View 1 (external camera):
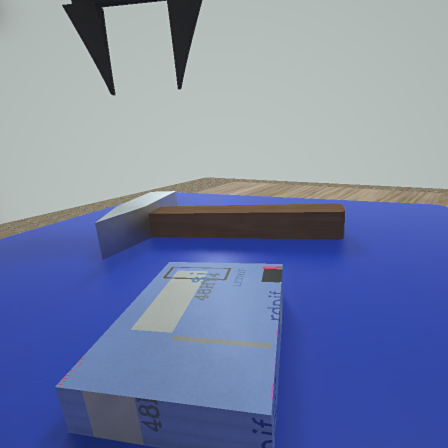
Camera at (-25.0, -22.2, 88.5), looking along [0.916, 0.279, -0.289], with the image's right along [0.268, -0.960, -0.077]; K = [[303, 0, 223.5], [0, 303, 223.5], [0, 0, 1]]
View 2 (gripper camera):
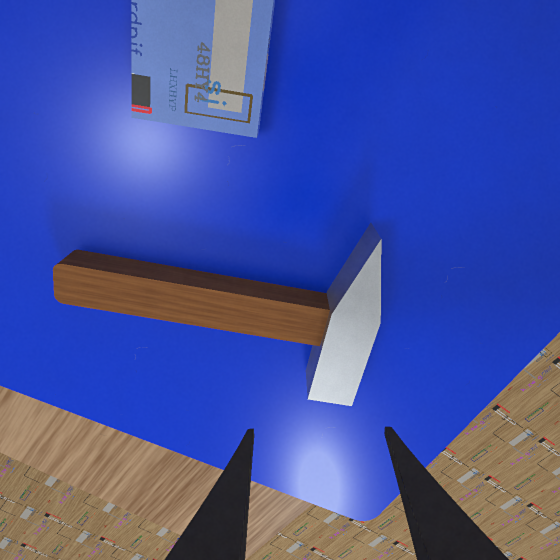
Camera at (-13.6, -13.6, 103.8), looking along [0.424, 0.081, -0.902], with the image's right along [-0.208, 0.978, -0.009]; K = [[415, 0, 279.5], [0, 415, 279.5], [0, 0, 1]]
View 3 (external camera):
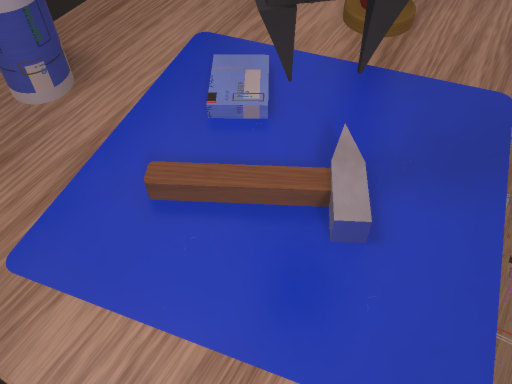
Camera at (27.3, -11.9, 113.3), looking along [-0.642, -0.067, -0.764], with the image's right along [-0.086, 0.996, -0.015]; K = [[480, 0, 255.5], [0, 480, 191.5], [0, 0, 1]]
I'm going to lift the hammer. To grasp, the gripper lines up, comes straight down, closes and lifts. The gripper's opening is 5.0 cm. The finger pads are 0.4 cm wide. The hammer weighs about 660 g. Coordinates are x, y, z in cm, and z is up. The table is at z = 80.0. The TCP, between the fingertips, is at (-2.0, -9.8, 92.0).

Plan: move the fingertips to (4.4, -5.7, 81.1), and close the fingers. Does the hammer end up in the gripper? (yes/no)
no

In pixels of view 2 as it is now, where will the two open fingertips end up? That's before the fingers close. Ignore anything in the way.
(305, 389) and (377, 388)

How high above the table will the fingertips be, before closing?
1.1 cm

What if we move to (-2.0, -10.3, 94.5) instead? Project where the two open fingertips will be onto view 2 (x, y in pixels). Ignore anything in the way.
(233, 488) and (385, 486)

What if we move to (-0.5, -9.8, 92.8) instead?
(245, 478) and (376, 476)
